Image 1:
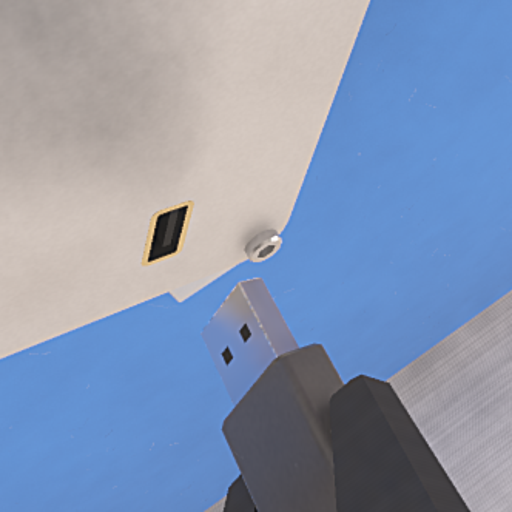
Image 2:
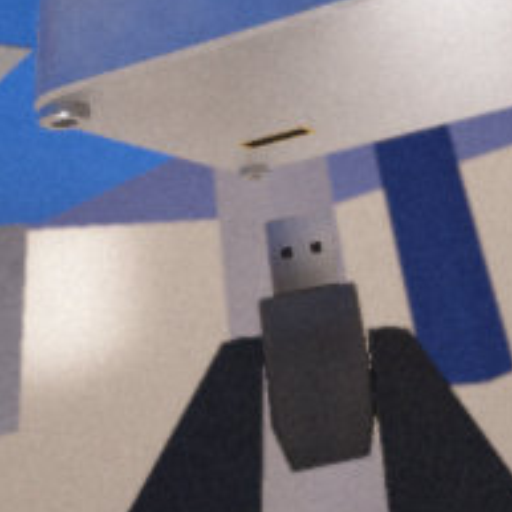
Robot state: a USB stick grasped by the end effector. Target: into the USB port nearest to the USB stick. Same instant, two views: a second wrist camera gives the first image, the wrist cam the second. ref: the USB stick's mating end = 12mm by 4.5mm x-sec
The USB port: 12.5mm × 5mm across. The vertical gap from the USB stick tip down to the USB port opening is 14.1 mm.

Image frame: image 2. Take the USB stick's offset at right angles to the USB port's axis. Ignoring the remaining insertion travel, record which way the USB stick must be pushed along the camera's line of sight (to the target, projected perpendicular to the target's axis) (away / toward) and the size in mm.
Toward, 4 mm

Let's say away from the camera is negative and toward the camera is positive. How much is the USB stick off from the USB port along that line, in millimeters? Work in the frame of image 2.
-4 mm

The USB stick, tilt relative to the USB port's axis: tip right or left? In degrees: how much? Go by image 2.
1° right

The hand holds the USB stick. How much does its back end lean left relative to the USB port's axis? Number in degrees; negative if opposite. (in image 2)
1

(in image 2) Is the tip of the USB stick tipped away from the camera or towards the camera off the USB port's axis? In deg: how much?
1° towards

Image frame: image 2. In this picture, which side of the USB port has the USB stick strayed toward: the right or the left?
It has strayed toward the right.

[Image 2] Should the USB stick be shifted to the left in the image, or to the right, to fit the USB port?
It should be shifted to the left.

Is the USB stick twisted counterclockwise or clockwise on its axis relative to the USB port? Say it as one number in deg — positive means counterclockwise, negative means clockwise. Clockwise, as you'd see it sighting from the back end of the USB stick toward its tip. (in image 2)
-19
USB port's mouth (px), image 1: (167, 234)
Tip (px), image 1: (230, 304)
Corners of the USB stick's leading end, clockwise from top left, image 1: (238, 281), (261, 275), (223, 326), (199, 333)
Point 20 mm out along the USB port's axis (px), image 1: (223, 354)
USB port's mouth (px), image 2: (276, 138)
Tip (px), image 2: (297, 217)
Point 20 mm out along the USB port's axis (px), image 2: (293, 252)
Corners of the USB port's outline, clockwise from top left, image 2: (241, 143), (302, 127), (311, 132), (252, 148)
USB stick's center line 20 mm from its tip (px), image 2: (314, 343)
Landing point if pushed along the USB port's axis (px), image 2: (285, 140)
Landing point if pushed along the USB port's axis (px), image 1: (190, 224)
